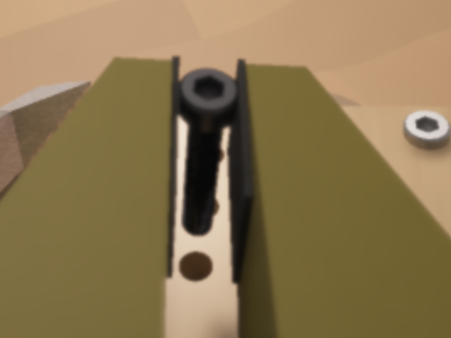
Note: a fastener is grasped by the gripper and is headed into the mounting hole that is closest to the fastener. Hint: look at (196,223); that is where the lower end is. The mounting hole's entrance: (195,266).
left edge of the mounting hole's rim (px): (178,269)
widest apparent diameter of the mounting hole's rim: 35 px
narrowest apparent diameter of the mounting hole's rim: 30 px
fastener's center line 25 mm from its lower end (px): (208,92)
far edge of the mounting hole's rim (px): (192,251)
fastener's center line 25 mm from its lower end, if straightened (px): (164,73)
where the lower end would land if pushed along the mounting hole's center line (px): (207,271)
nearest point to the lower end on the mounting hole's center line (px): (184,218)
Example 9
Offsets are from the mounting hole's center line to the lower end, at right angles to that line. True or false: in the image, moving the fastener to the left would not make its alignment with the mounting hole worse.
True
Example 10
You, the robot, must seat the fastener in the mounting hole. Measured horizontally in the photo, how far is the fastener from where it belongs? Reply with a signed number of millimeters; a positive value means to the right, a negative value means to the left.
+1.3 mm
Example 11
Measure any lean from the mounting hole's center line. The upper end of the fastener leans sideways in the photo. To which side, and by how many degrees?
Right, 9°
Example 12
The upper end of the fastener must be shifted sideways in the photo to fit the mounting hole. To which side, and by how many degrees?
Left, 9°
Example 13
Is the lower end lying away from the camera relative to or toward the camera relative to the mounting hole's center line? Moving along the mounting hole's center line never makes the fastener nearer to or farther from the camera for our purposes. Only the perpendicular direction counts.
toward
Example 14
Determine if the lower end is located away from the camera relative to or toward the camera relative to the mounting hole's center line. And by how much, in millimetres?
toward, 1.0 mm
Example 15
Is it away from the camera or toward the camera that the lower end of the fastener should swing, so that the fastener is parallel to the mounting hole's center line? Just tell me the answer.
toward
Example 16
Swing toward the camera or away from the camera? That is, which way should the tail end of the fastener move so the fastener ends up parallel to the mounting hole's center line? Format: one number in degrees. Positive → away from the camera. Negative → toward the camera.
8
